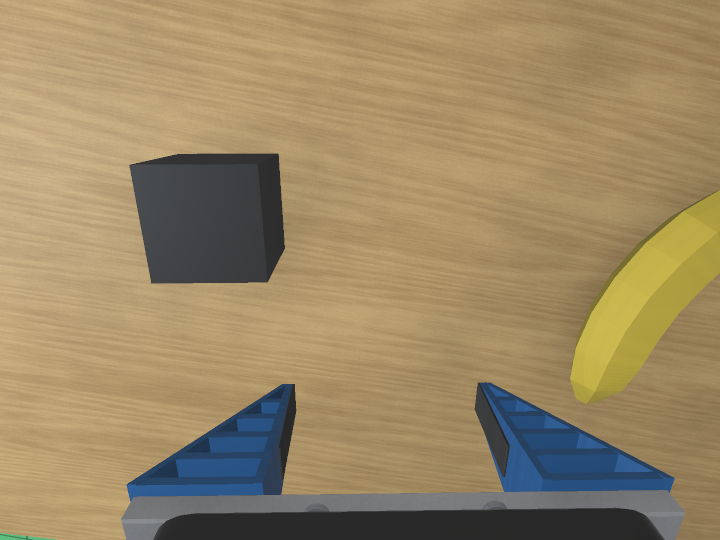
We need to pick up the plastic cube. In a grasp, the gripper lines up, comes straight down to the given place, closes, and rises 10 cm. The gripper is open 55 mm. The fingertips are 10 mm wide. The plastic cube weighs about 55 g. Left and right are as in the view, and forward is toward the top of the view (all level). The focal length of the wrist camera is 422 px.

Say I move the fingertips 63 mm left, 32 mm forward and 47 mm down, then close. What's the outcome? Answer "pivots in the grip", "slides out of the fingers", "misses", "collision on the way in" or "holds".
holds

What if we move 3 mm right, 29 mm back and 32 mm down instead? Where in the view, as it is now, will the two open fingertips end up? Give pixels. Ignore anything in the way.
(315, 409) and (453, 407)

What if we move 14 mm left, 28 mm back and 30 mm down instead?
(273, 408) and (413, 407)

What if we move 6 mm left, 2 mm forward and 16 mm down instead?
(283, 362) and (445, 361)

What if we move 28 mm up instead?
(280, 471) and (508, 469)
